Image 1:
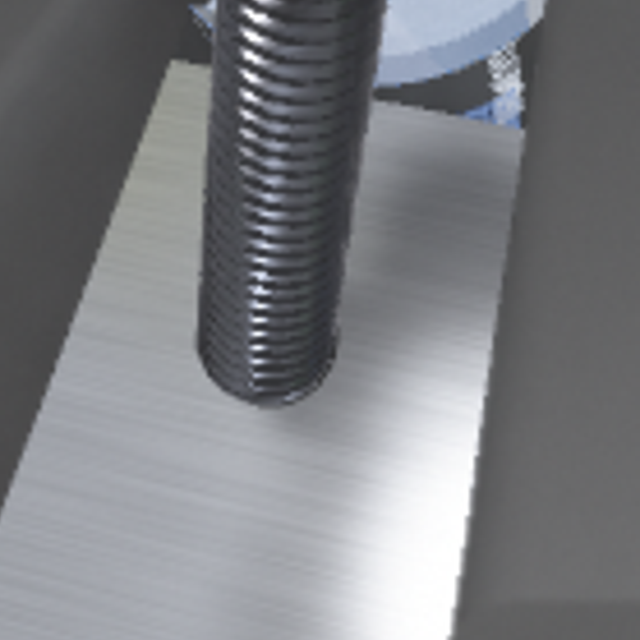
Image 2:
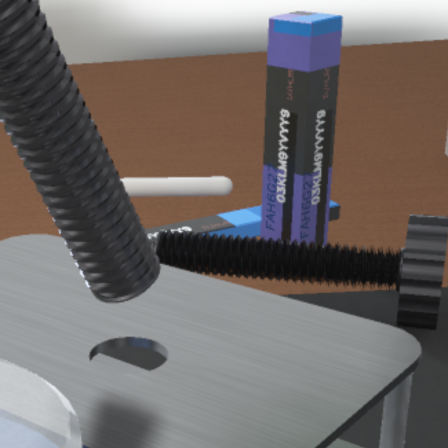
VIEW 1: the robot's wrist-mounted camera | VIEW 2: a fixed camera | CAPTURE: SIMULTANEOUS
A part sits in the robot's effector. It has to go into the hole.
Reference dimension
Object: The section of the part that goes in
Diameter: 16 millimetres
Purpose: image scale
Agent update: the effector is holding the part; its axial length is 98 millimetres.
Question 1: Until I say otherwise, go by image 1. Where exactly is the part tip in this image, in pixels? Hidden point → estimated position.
(263, 346)
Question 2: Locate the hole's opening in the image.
(271, 338)
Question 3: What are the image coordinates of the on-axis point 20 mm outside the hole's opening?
(244, 312)
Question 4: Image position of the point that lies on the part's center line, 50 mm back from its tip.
(292, 80)
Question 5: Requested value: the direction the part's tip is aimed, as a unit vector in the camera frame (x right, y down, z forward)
[-0.07, 0.68, 0.73]
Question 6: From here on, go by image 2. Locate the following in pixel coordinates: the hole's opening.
(128, 354)
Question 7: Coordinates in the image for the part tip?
(126, 279)
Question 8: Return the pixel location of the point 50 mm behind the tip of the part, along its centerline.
(27, 79)
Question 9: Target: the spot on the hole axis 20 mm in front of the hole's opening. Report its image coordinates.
(126, 268)
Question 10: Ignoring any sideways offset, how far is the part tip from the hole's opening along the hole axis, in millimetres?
16.1 mm
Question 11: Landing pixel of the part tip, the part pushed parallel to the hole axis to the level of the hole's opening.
(128, 346)
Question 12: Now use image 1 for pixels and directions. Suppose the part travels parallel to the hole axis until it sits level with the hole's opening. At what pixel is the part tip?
(284, 365)
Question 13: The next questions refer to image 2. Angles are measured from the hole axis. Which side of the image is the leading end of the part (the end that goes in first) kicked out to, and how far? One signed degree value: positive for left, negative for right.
-20°
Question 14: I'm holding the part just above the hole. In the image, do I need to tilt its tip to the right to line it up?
No
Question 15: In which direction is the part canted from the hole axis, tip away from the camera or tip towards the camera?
Away
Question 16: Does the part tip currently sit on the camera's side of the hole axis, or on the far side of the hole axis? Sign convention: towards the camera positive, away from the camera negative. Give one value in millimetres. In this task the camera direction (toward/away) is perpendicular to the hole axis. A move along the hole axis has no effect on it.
-3.7
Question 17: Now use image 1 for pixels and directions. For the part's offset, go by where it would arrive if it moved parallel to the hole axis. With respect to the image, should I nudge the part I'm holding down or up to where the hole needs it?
up
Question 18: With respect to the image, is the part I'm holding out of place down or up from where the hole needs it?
down
